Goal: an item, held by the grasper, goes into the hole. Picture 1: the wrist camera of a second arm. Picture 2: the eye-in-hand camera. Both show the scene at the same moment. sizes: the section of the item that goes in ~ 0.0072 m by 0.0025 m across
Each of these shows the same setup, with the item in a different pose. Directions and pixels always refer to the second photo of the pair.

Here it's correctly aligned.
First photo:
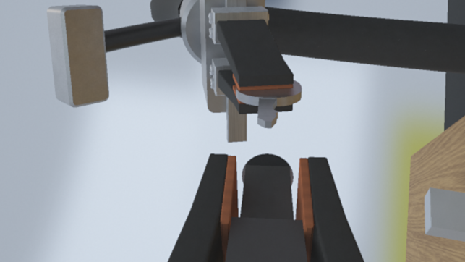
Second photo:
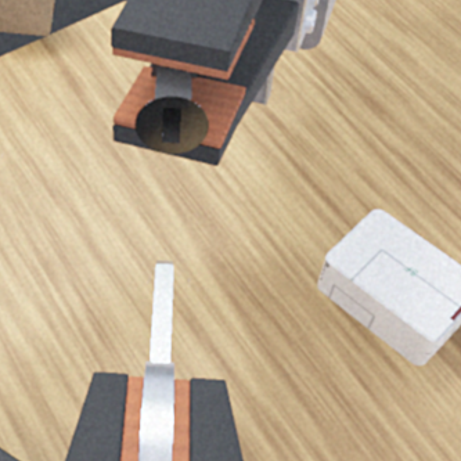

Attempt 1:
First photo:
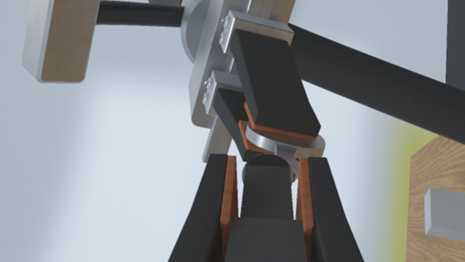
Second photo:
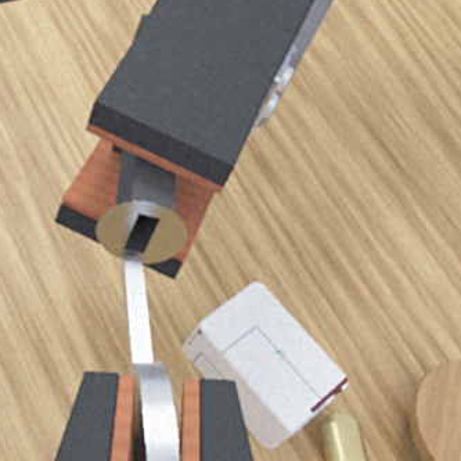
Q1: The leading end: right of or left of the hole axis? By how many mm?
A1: 1.4 mm left
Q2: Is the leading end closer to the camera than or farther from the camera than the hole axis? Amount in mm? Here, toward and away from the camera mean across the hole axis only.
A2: 5.8 mm farther
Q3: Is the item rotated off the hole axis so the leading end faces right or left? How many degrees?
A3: 8° left
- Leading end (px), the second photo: (129, 260)
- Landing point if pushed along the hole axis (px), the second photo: (130, 259)
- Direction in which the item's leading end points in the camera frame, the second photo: [-0.05, -0.75, 0.66]

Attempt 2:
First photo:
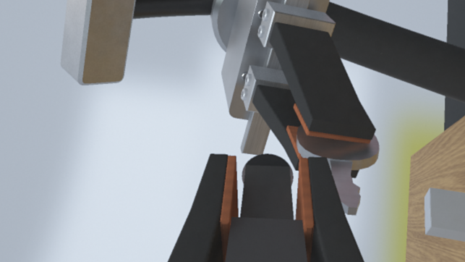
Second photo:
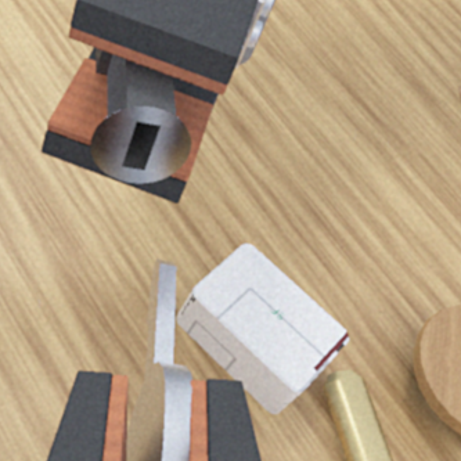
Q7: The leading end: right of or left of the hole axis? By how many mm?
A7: 2.1 mm right
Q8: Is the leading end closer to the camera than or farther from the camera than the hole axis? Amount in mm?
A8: 23.7 mm farther
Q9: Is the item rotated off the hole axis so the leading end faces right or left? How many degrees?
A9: 5° right
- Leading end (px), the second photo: (162, 265)
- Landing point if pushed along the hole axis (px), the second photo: (162, 263)
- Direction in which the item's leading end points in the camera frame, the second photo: [0.09, -0.72, 0.68]
